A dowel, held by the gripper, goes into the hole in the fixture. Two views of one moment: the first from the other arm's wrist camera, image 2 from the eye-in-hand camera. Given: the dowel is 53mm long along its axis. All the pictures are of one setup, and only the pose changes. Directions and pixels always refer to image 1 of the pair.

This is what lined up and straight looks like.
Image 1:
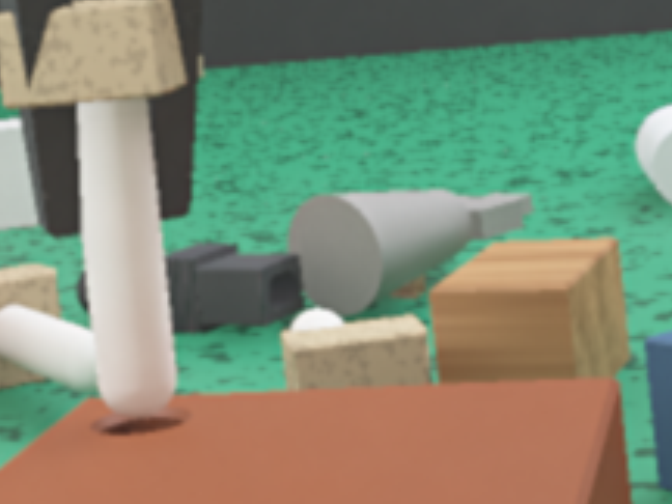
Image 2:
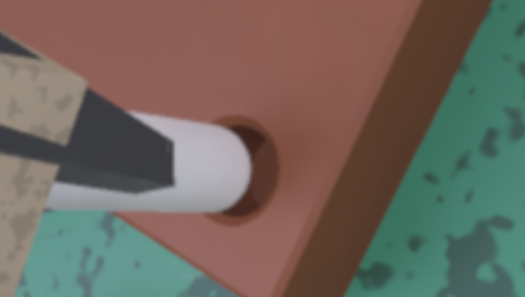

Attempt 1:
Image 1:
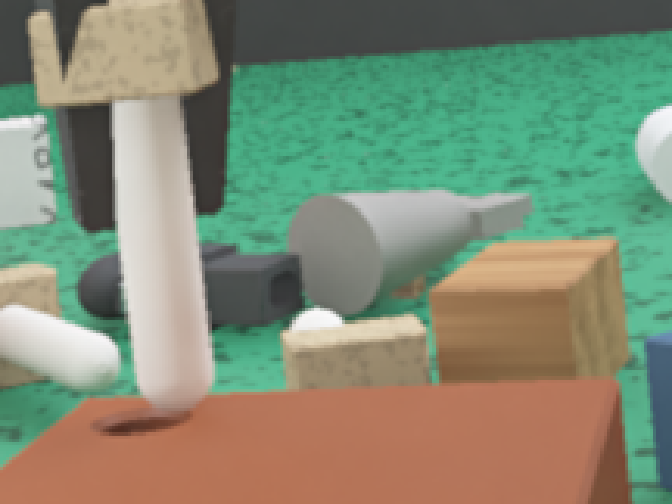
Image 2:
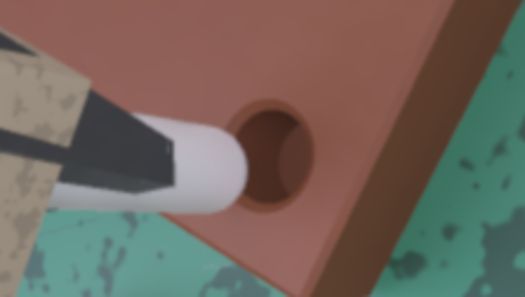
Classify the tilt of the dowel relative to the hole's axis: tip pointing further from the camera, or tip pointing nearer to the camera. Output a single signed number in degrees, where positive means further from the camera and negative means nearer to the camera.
0.5
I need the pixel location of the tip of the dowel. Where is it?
(179, 409)
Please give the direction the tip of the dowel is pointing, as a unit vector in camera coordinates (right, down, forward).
[0.12, 0.99, 0.03]

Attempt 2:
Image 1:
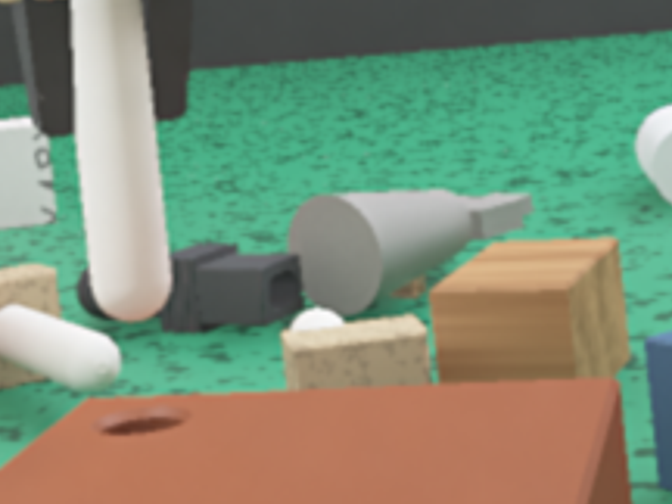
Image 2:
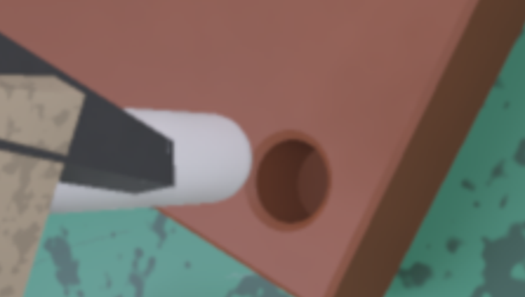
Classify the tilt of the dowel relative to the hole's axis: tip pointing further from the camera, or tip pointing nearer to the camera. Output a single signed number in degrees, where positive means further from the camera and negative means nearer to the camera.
-2.4
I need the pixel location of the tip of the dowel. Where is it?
(135, 319)
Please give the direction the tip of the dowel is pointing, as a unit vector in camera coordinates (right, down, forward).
[0.11, 0.99, -0.02]

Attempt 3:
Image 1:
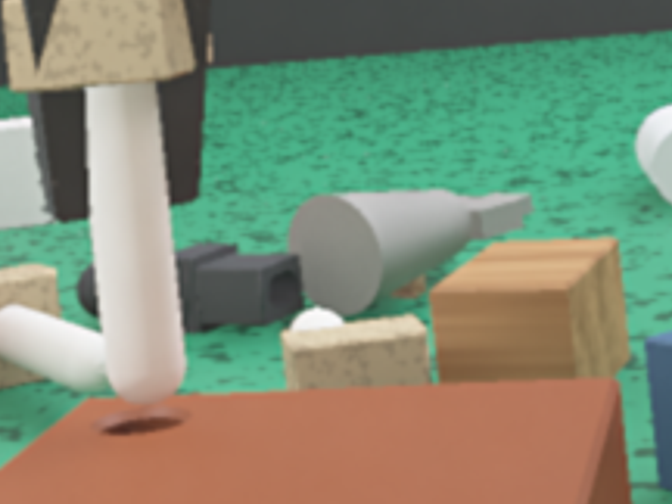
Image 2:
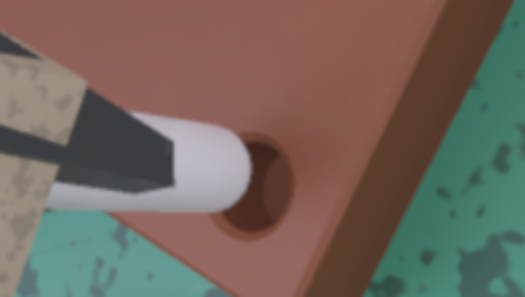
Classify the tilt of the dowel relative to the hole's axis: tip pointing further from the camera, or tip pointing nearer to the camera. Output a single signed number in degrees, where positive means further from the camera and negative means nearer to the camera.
0.0
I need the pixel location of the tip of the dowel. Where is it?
(149, 403)
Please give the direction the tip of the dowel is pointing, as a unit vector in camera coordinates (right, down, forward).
[0.10, 0.99, 0.02]

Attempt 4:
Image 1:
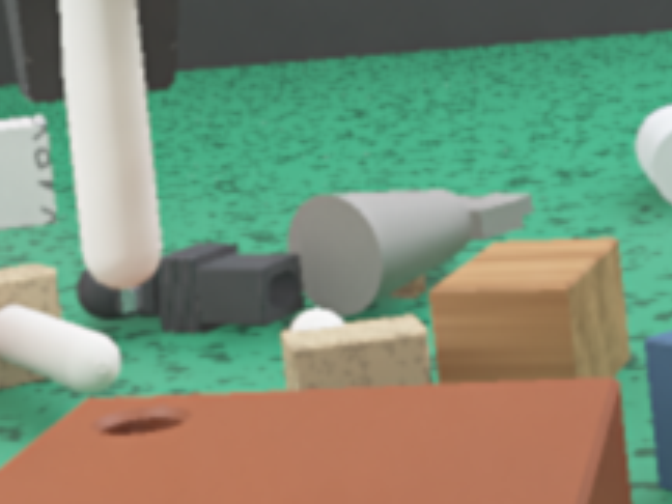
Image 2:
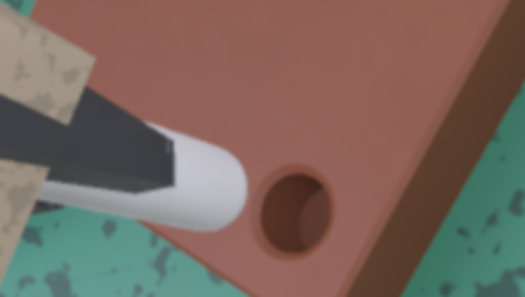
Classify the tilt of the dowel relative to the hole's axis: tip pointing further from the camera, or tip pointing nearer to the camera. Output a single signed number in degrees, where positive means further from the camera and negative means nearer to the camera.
0.0
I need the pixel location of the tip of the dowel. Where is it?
(126, 287)
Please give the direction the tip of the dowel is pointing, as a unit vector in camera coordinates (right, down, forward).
[0.10, 0.99, 0.02]

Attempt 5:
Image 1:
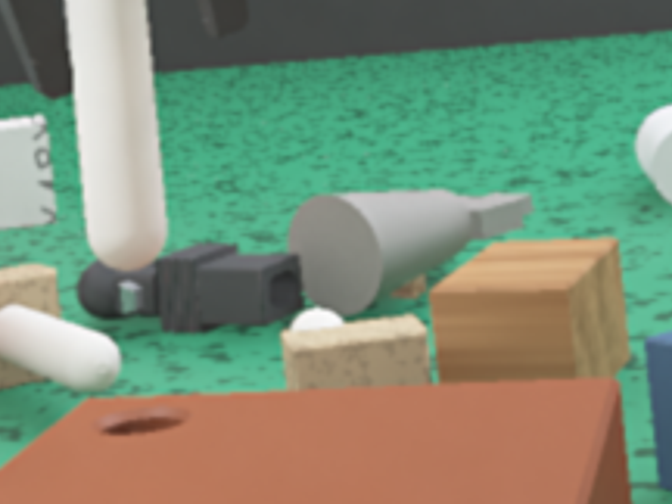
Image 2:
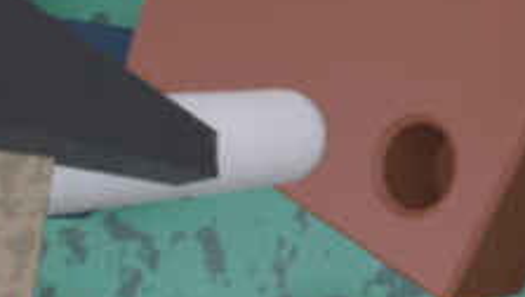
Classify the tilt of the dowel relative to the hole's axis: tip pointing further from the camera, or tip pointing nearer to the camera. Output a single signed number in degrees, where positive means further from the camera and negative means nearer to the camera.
-5.6
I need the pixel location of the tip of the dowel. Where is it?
(130, 269)
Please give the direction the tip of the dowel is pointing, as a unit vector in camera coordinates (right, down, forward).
[0.10, 0.99, -0.08]
